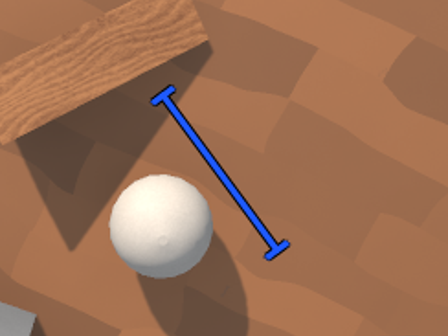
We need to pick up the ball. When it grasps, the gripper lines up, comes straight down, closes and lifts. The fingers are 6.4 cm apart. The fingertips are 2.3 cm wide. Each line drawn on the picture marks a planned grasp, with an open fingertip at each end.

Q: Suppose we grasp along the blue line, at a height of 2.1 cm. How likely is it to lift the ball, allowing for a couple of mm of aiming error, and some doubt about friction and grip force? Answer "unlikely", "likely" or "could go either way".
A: unlikely
